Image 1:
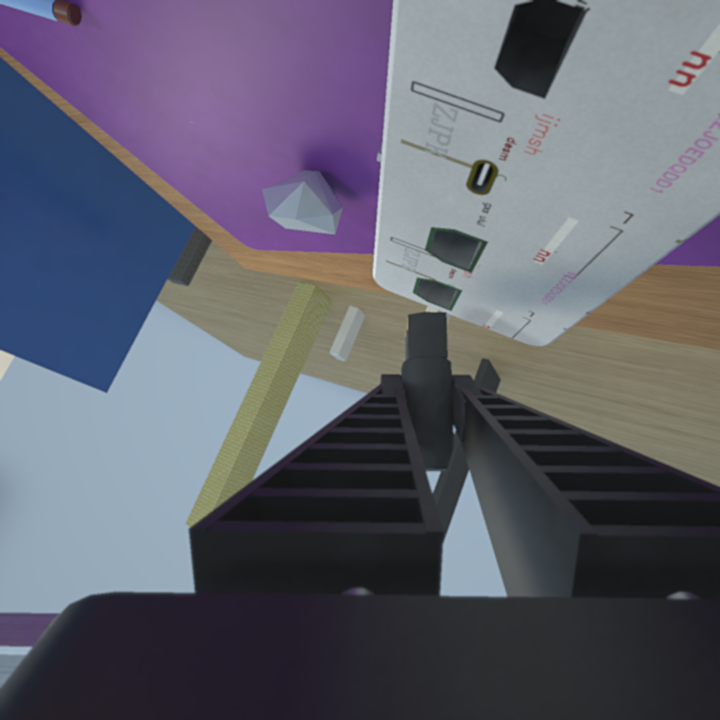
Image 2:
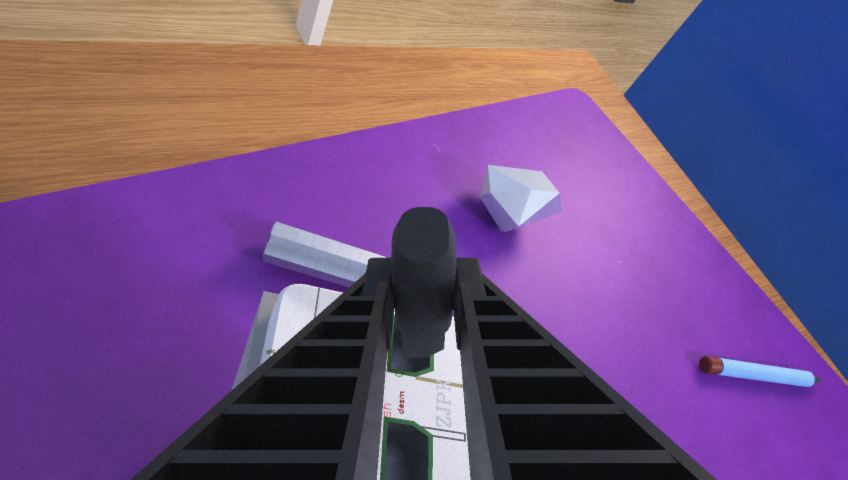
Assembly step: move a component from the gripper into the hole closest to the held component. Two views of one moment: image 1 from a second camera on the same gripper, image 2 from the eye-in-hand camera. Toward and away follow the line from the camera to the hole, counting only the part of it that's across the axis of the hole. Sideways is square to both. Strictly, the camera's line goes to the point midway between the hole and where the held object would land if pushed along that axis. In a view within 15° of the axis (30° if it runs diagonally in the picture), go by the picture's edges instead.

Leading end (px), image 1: [424, 320]
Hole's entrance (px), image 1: [435, 293]
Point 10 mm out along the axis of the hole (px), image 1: [423, 323]
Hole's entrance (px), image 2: [411, 346]
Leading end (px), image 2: [423, 331]
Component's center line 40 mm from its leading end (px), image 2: [423, 240]
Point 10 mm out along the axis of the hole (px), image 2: [424, 329]
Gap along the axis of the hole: 0.9 cm
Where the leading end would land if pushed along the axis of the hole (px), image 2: [411, 346]
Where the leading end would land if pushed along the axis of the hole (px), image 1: [435, 293]

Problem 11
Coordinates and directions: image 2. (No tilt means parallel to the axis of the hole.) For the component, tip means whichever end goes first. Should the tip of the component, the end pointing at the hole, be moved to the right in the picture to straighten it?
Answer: No

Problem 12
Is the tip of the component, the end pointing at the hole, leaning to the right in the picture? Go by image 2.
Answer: Yes

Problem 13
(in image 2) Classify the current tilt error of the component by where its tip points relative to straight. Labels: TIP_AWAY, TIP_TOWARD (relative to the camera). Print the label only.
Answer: TIP_AWAY

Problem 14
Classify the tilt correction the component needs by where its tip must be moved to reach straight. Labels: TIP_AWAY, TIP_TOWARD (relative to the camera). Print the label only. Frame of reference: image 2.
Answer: TIP_TOWARD
